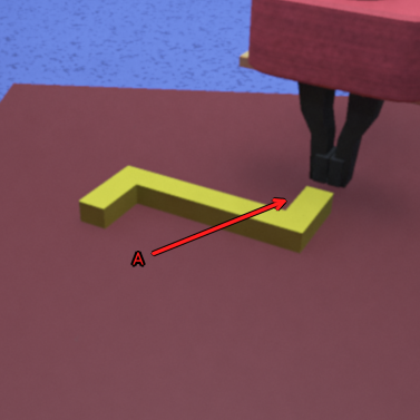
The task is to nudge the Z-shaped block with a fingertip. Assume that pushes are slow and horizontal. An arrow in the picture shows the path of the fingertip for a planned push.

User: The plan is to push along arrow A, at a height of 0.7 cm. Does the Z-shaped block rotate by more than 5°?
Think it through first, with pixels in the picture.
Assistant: The push goes from (153, 253) to (284, 201).
In the picture, it goes mostly right.
The center of mass is at (209, 207).
The push's line passes below the center of mass.
Pushing right, below the center of mass, turns it counterclockwise.
Answer: Yes
